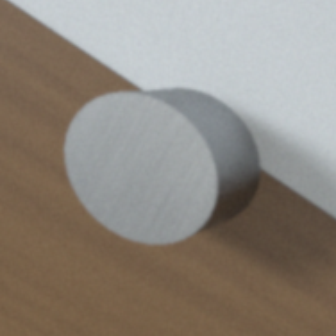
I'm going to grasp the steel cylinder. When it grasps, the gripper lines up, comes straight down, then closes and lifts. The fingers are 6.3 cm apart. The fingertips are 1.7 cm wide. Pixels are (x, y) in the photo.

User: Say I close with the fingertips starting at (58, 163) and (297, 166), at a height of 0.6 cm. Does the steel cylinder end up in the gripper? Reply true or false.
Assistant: true
